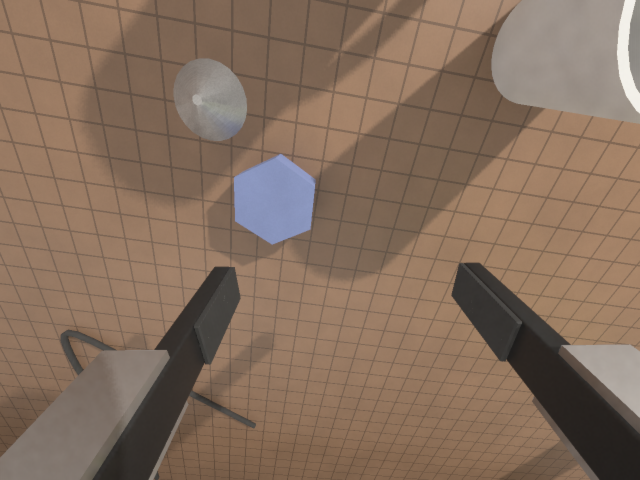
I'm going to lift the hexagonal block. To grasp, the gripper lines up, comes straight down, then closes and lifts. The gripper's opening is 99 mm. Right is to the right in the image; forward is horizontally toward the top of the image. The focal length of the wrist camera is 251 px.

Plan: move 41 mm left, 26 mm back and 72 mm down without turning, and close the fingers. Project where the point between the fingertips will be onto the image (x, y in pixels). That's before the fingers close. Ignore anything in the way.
(282, 254)

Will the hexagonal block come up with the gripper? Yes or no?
No

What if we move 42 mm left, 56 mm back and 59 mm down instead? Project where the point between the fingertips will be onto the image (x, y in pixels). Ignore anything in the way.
(281, 297)

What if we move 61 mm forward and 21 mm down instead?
(347, 133)
